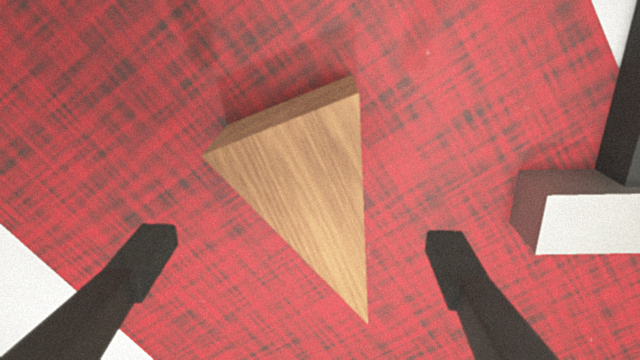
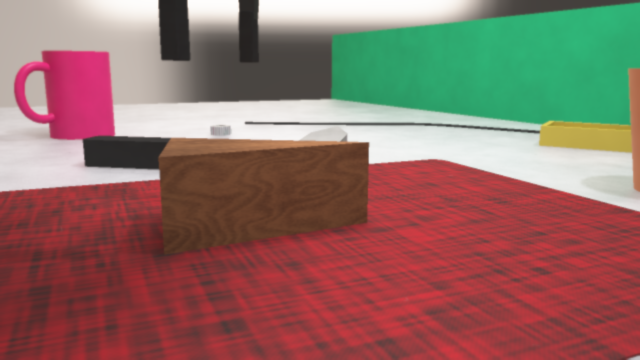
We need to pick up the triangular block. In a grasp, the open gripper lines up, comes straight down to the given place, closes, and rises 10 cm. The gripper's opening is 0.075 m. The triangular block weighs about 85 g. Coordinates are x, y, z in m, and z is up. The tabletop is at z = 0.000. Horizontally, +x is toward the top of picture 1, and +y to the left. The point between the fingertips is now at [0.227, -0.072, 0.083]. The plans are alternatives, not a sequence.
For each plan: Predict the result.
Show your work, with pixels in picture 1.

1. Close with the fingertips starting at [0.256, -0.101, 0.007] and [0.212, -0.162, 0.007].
Open fingertips: [375, 95] and [495, 185]
Their height above the table: 0.007 m
Way in: a finger hits the triangular block at [359, 106].
Answer: A finger hits the triangular block on the way in.

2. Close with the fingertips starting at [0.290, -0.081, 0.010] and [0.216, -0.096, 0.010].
Open fingertips: [331, 11] and [360, 177]
Their height above the table: 0.010 m
Way in: a finger hits the triangular block at [360, 211].
Answer: A finger hits the triangular block on the way in.
